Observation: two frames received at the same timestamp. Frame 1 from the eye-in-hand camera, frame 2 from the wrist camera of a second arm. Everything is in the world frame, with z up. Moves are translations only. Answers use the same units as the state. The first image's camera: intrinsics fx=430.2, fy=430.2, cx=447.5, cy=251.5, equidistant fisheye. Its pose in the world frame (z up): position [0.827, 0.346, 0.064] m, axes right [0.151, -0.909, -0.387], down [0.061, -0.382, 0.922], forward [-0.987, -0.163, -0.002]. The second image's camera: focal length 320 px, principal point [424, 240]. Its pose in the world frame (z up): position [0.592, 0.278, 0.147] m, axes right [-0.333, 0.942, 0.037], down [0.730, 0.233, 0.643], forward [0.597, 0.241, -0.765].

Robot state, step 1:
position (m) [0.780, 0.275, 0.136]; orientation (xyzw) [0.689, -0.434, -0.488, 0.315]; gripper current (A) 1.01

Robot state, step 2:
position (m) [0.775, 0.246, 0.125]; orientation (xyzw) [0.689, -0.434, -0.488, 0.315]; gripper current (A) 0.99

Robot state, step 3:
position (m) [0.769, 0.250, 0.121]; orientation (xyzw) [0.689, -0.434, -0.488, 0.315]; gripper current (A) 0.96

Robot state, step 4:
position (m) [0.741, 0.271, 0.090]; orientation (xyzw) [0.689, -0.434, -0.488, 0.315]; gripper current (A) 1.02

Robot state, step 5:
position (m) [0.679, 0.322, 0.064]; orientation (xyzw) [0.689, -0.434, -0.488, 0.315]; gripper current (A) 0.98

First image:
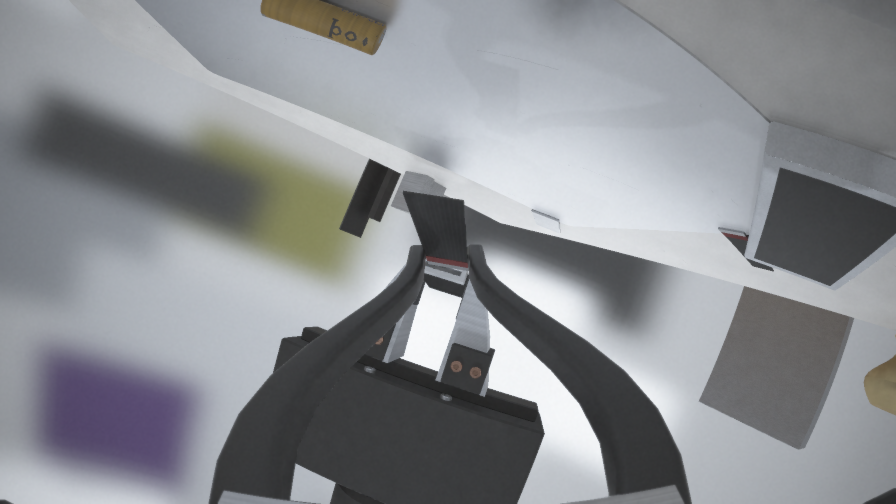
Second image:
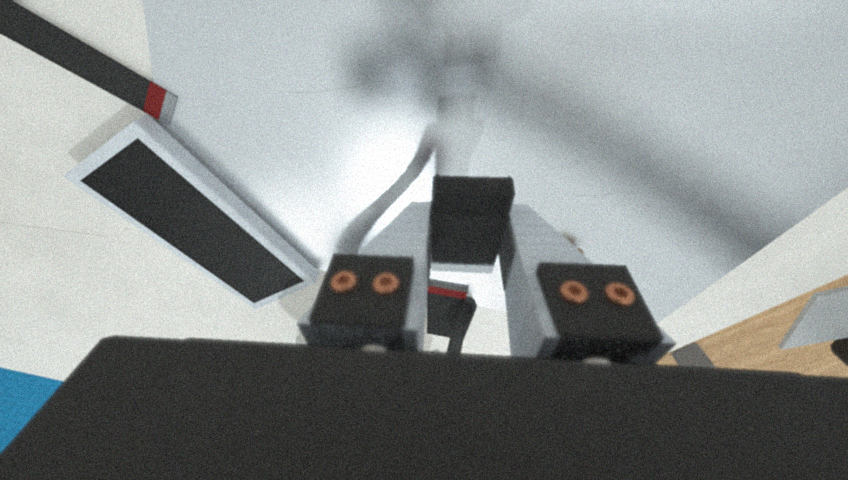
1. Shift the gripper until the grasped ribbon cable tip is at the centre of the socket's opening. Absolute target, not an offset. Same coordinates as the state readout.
[0.668, 0.322, 0.066]
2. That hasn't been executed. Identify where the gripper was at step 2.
[0.775, 0.246, 0.125]
